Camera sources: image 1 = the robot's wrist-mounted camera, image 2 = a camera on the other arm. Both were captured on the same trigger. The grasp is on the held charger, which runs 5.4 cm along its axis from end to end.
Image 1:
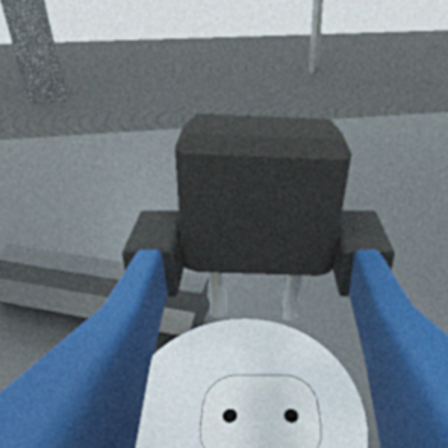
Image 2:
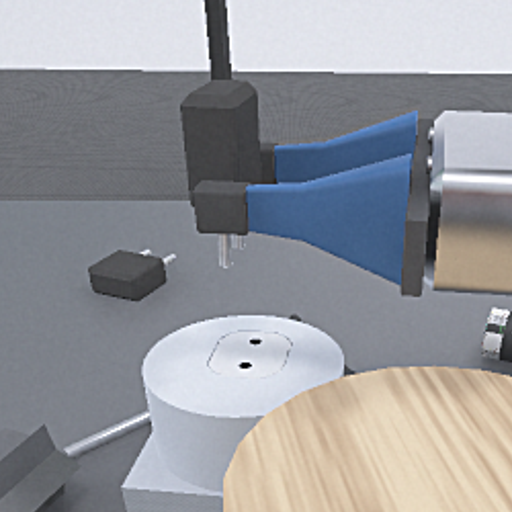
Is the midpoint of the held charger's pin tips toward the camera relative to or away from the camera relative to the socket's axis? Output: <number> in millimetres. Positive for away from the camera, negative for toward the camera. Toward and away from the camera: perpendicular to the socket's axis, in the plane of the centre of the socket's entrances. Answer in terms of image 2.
-0.9
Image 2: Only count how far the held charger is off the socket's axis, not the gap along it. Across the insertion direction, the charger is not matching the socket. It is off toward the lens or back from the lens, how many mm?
Toward the lens, 0.9 mm.
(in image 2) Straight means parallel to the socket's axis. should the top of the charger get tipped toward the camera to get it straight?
yes
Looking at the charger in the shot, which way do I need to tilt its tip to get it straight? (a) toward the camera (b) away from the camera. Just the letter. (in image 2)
b
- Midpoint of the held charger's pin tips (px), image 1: (254, 314)
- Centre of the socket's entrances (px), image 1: (260, 415)
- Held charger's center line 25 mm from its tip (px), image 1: (257, 239)
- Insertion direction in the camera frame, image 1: [0.00, 0.86, 0.50]
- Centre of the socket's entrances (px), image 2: (250, 353)
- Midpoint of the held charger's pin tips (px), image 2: (232, 256)
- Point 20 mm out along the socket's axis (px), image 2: (247, 306)
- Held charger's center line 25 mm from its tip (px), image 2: (226, 183)
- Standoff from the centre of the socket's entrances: 39.6 mm
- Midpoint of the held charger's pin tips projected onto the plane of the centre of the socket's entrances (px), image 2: (240, 354)
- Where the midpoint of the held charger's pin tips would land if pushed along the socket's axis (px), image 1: (254, 405)
